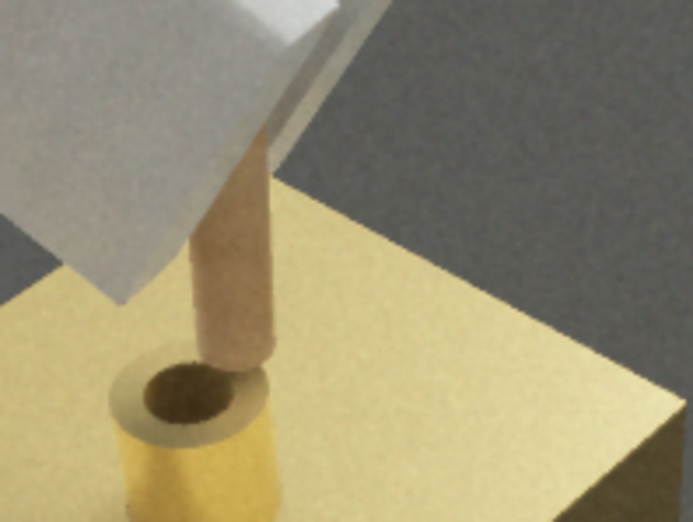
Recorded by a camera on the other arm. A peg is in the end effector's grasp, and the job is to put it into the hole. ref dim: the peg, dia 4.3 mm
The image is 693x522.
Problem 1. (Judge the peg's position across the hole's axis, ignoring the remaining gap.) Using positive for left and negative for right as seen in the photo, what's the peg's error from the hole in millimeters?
-2.8 mm

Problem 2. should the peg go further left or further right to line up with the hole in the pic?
further left

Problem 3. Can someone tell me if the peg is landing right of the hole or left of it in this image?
It's landing right of it.

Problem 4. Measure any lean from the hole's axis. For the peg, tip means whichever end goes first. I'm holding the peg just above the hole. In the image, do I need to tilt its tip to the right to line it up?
Yes

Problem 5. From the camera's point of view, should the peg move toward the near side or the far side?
Toward the near side.

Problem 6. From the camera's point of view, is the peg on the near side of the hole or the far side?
The far side.

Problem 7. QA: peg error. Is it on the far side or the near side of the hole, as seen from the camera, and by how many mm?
Far side, 2.7 mm
